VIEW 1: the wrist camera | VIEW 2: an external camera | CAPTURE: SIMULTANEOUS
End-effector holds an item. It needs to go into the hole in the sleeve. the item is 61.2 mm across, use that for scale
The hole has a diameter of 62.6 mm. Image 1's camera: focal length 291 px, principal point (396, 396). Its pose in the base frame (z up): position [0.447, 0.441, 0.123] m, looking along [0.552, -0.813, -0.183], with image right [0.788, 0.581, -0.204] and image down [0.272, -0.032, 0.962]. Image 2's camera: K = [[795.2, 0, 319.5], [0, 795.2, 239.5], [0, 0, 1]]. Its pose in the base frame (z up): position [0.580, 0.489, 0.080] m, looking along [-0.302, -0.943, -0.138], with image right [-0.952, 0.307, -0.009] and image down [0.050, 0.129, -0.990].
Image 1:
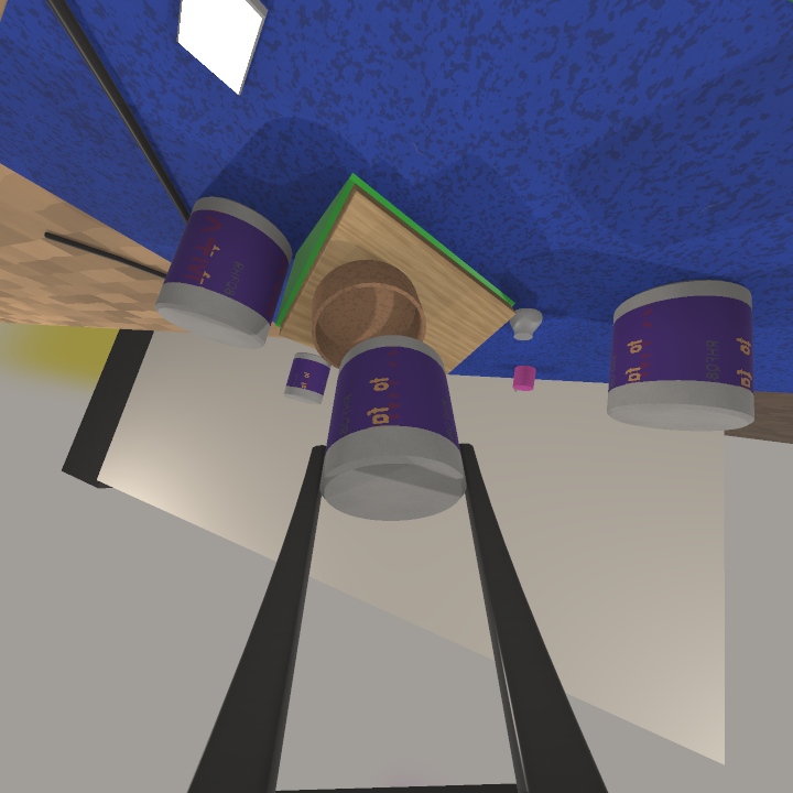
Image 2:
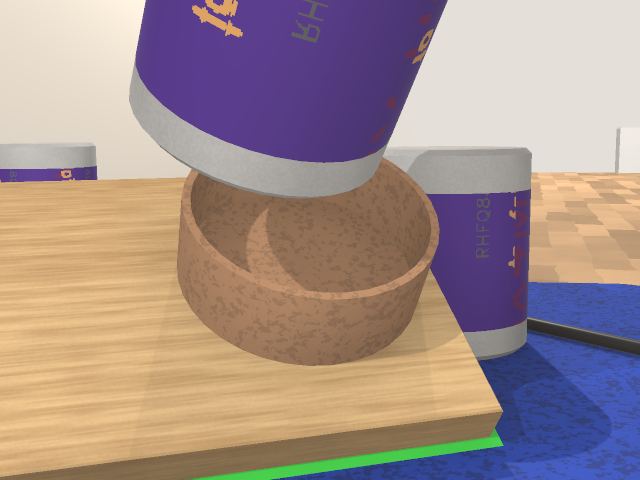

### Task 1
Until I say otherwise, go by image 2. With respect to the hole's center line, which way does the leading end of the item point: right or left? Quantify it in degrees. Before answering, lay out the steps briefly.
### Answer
Leading end at (256, 126)
30 mm back along its center line: (291, 9)
If it were straight, that would be at (272, 9)
The difference has a component of 18.5 px right
At about 4.63 px/mm, that's 18.5 / 4.63 = 4.0 mm
Its back end leans asin(4.0 / 30) = 8° that way, so its leading end points left
=> Left, 8°
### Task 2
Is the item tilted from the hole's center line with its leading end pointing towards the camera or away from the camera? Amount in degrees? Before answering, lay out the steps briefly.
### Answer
If it were straight, the item would be seen about 57° from end-on
It's seen about 62° from end-on
Its back end leans 62 - 57 = 5° away from the camera, so its leading end points towards the camera
=> Towards, 5°
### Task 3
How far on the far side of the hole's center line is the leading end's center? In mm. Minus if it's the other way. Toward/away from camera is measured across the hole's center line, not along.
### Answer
0.0
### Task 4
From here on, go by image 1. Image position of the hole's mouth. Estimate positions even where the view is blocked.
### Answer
(370, 335)
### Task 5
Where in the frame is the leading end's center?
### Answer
(392, 376)
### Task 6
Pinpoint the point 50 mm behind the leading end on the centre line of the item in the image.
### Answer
(393, 450)
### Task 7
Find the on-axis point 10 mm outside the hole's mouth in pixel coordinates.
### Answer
(372, 347)
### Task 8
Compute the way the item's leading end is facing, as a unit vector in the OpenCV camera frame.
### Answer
[-0.02, -0.74, 0.67]
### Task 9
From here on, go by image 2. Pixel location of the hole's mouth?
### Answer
(312, 206)
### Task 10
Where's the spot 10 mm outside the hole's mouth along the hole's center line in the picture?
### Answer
(319, 175)
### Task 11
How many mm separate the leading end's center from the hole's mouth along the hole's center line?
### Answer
21.0 mm
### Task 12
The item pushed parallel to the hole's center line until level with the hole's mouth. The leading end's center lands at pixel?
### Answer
(247, 194)
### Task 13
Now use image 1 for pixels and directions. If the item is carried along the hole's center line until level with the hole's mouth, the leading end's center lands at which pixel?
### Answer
(387, 351)
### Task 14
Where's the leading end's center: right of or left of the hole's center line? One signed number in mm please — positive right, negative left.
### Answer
8.1
